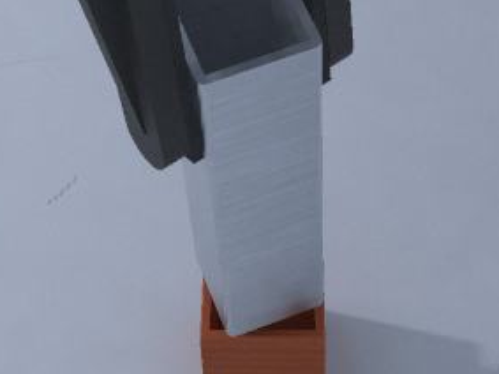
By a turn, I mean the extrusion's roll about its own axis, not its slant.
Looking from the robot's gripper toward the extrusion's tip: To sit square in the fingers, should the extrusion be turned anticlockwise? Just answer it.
Yes
